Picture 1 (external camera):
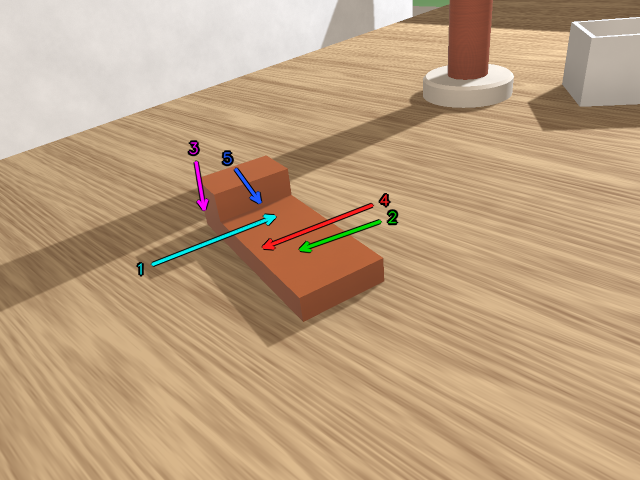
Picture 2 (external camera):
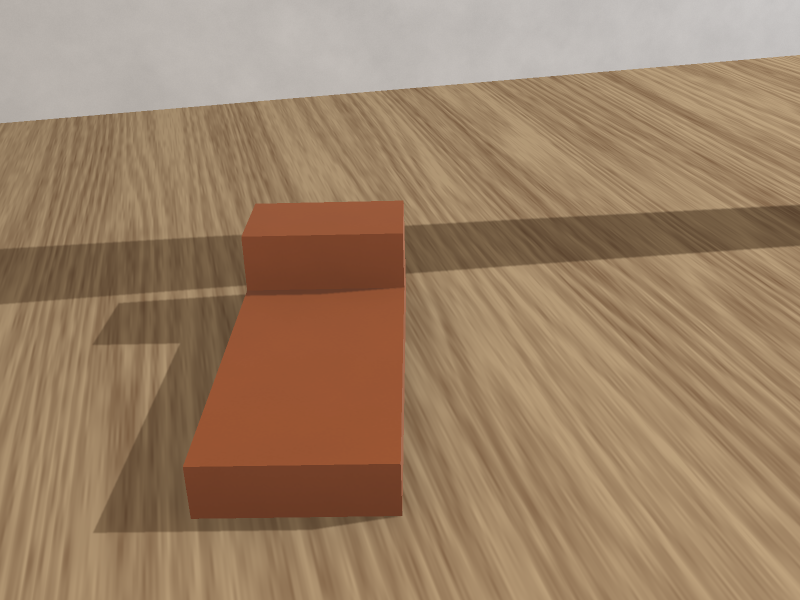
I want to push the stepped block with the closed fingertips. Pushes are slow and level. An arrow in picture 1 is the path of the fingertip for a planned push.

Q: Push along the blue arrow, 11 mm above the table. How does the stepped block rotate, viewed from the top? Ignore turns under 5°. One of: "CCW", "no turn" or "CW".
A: no turn
